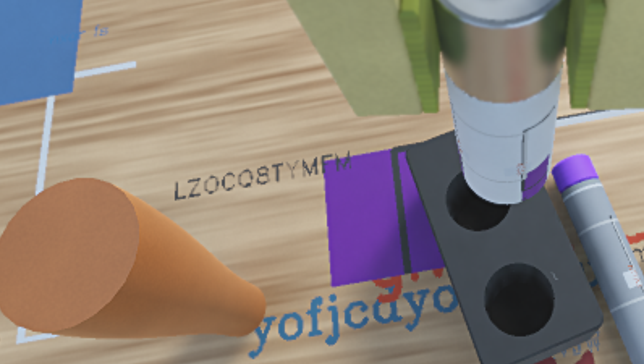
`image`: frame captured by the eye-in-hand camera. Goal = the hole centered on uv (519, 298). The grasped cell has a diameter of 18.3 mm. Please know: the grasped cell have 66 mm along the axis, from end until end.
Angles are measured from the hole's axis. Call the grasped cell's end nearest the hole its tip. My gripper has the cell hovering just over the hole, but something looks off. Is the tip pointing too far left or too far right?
Too far left.
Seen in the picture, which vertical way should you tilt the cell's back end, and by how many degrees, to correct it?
Down, 4°
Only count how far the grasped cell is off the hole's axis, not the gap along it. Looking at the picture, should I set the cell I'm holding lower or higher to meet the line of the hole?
lower
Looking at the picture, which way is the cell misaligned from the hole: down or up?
Up
